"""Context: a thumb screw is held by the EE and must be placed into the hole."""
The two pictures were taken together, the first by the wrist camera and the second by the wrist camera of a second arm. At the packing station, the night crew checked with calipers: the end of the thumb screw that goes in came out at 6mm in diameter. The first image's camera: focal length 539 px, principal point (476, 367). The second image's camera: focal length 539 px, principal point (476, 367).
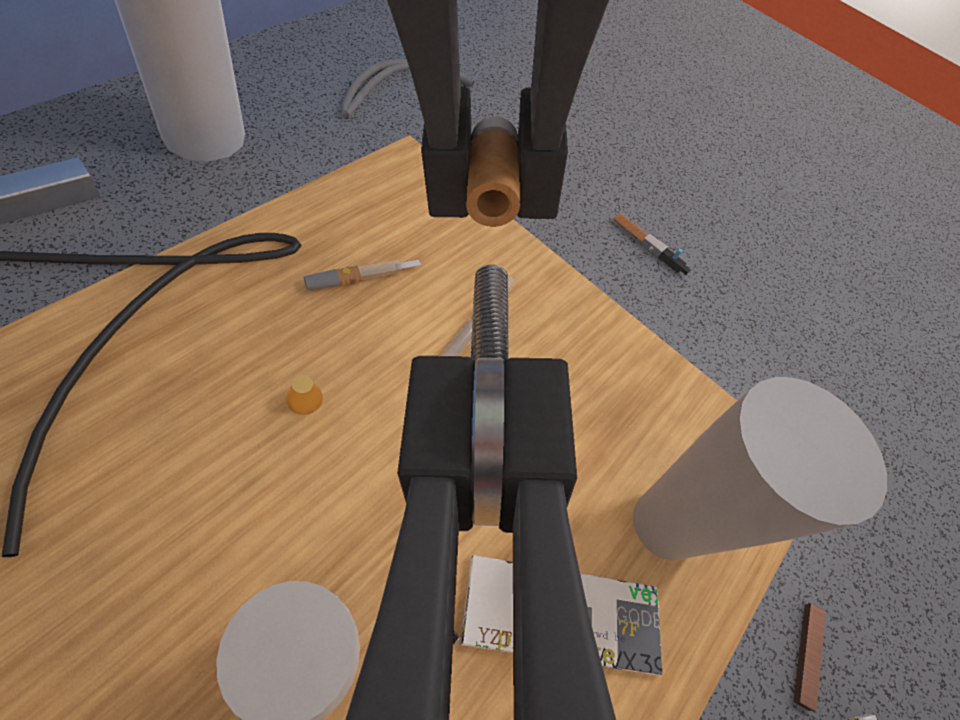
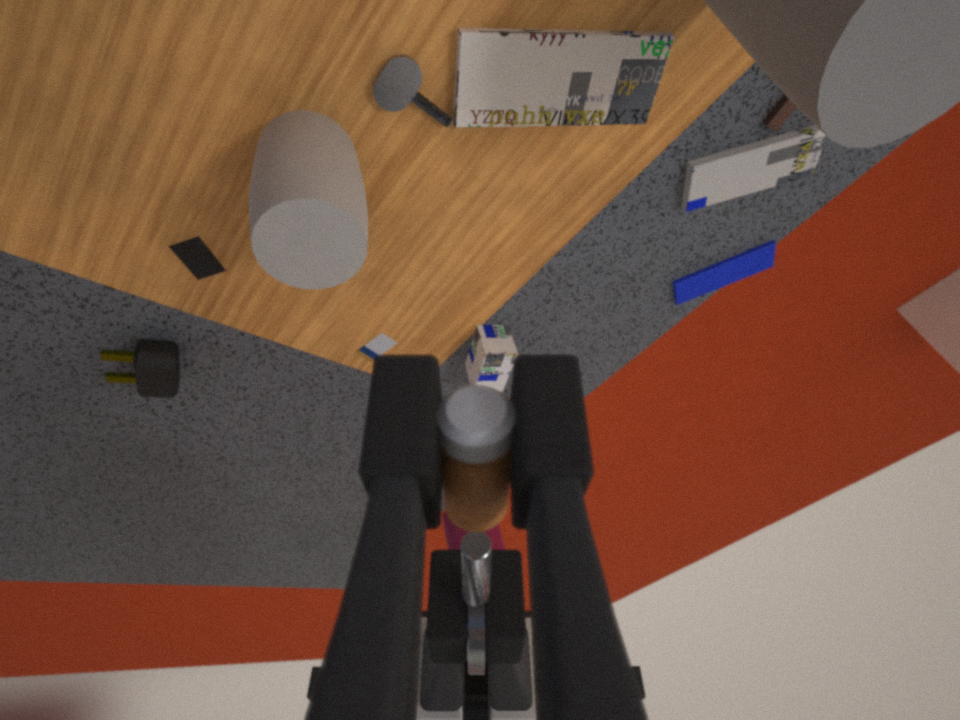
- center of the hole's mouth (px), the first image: (493, 205)
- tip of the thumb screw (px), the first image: (491, 276)
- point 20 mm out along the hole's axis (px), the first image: (491, 279)
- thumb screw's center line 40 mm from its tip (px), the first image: (486, 492)
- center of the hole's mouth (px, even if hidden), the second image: (476, 502)
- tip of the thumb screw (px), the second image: (476, 544)
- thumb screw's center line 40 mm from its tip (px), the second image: (476, 619)
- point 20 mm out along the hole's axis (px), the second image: (476, 556)
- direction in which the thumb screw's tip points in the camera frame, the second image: [0.00, -0.69, -0.73]
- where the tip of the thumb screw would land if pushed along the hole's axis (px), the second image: (476, 495)
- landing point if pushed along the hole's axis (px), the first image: (492, 211)
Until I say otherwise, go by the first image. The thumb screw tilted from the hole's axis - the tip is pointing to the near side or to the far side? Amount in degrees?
0 deg
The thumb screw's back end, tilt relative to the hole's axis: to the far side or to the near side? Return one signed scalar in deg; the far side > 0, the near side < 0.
0
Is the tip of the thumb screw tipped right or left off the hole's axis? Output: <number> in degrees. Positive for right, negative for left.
0
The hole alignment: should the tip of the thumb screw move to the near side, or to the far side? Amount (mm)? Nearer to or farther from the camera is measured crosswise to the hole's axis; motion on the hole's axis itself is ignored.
near side, 1.3 mm
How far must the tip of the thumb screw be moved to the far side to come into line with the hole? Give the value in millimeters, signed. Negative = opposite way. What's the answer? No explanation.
-1.3
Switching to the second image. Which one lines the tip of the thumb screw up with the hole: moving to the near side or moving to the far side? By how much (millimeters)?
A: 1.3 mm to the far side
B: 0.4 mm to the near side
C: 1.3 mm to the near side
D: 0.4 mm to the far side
C
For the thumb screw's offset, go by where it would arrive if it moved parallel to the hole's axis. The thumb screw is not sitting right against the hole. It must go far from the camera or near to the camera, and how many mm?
Near to the camera, by 1.3 mm.
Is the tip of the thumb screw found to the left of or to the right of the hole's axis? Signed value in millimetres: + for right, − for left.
0.0
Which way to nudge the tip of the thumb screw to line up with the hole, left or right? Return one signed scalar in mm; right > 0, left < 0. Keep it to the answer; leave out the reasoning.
0.0
